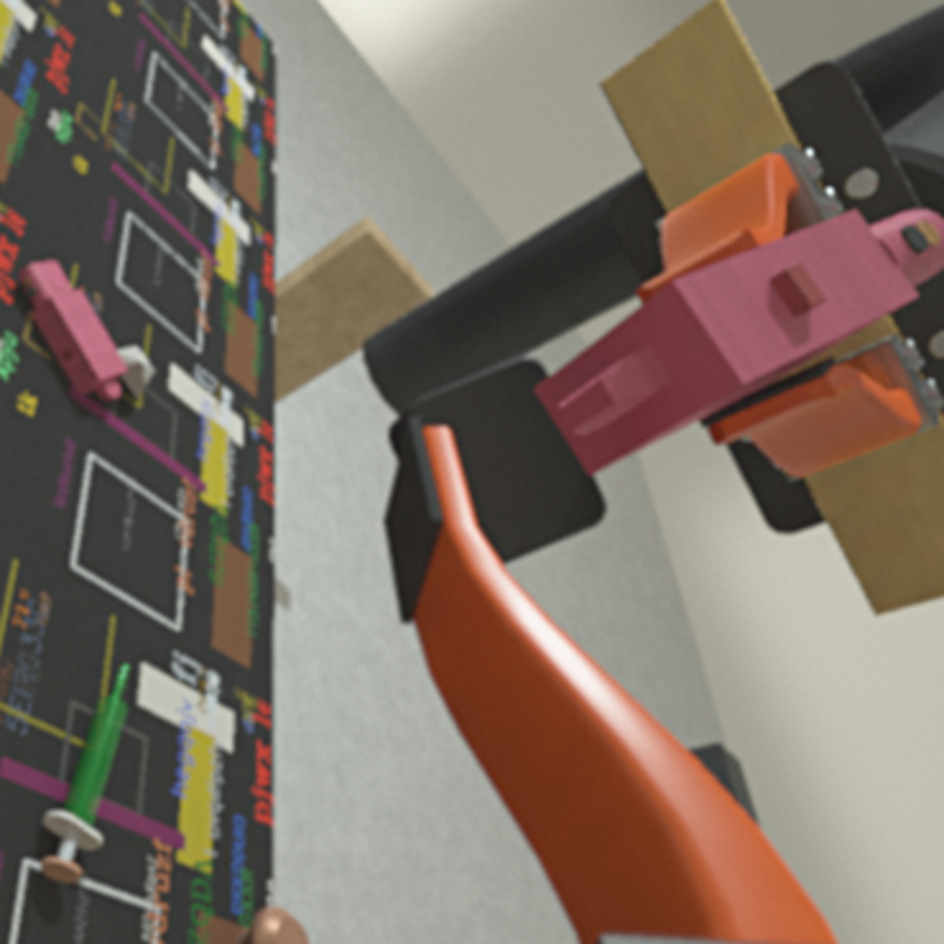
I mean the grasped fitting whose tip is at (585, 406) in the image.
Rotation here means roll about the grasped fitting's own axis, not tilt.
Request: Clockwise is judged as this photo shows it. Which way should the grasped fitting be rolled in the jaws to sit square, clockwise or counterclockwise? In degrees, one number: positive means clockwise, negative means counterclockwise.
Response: 6.9
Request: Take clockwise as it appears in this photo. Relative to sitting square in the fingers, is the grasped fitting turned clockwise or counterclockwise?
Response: Counterclockwise
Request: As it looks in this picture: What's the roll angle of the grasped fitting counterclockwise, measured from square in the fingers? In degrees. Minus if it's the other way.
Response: 6.9
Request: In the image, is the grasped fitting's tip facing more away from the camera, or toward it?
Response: Toward
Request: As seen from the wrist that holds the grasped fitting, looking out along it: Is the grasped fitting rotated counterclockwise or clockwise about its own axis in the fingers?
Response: Clockwise
